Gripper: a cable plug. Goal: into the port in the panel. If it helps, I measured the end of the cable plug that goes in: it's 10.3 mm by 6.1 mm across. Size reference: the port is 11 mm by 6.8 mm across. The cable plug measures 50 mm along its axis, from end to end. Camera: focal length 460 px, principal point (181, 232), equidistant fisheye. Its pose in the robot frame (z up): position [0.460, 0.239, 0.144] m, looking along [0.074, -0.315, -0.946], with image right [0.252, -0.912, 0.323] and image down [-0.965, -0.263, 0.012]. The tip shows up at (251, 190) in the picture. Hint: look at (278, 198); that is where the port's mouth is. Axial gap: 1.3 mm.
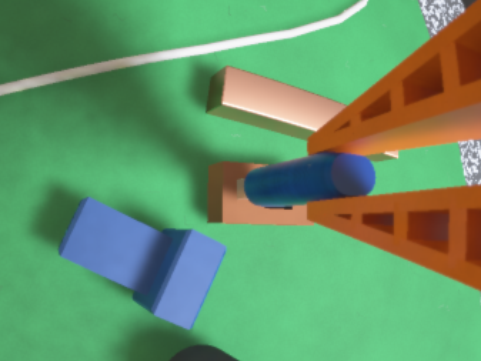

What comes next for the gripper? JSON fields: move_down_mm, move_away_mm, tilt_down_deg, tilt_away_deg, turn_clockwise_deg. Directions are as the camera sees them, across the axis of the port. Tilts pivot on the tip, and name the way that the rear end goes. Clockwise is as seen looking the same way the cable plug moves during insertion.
{"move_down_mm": 3.9, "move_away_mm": 10.7, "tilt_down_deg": 0, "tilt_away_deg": 0, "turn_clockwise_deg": 0}
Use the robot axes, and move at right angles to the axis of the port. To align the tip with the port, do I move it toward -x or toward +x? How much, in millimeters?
1 mm +x
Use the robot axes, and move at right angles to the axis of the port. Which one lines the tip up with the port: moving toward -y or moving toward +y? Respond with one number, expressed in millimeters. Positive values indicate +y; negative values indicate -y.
-11
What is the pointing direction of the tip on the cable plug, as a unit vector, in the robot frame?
[0.00, 0.00, -1.00]
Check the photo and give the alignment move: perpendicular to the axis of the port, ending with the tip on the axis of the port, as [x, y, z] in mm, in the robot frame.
[0.7, -11.3, 0.0]
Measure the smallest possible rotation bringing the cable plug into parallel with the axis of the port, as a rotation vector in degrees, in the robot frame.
[0, 0, 0]
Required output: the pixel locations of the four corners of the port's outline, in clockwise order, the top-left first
(264, 187), (292, 189), (292, 209), (264, 208)
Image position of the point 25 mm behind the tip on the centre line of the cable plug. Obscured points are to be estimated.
(293, 183)
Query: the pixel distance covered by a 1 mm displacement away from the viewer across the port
2.6
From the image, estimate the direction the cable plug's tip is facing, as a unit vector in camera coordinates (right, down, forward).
[-0.32, -0.01, 0.95]
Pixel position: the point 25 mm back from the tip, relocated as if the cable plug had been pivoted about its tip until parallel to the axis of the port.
(293, 183)
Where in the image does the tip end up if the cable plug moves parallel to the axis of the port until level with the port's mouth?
(249, 190)
